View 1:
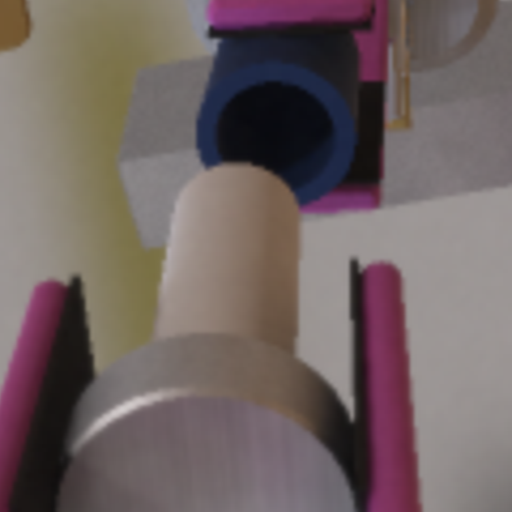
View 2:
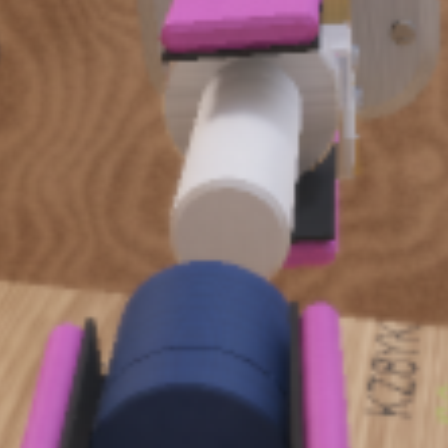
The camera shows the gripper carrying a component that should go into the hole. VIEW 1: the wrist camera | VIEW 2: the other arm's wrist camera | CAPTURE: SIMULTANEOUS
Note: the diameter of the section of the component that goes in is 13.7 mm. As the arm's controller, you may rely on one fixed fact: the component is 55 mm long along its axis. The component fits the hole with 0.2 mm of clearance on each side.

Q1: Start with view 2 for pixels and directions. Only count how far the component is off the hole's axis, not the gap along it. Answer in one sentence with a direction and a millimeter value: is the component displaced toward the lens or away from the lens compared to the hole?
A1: It is displaced 3.1 mm toward the lens.

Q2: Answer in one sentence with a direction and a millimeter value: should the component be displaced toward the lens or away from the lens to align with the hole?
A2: It should be displaced 3.1 mm away from the lens.

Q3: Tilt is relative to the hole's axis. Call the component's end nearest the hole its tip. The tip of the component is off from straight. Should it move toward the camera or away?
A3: away

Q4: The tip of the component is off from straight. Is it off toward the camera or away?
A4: toward
